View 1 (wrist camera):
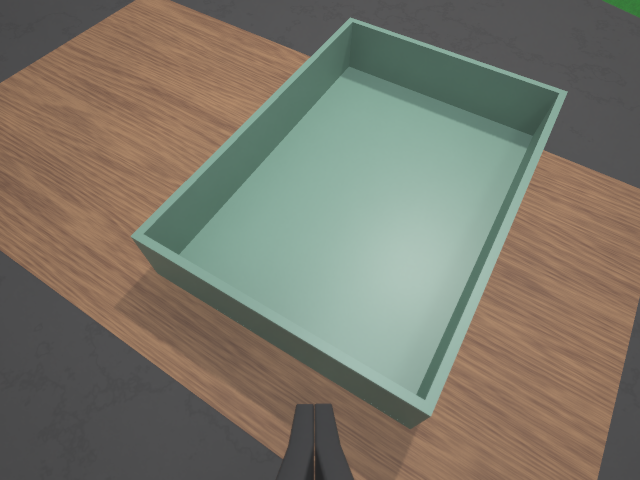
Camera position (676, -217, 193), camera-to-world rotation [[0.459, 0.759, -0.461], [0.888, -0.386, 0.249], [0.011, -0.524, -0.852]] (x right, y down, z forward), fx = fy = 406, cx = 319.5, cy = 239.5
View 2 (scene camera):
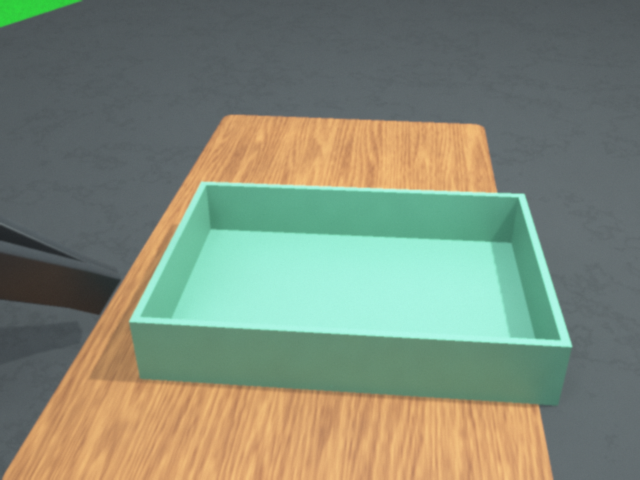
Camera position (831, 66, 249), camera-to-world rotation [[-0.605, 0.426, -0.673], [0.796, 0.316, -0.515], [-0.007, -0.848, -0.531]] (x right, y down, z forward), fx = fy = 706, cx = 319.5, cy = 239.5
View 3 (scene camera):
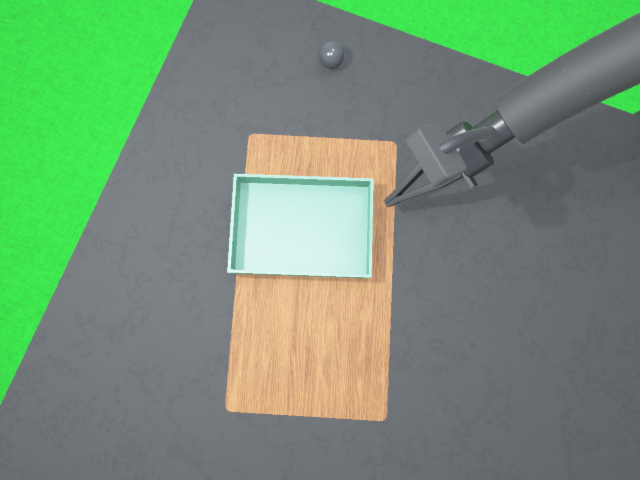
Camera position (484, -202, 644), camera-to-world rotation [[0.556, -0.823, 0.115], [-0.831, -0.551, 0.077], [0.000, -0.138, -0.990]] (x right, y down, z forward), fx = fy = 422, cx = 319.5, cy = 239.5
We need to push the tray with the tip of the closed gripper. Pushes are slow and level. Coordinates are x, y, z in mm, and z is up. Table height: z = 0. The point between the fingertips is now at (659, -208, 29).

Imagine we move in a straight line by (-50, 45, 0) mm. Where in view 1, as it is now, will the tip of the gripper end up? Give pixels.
(352, 273)

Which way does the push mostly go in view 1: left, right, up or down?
up

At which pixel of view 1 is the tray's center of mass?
(371, 186)

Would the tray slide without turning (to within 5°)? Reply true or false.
true
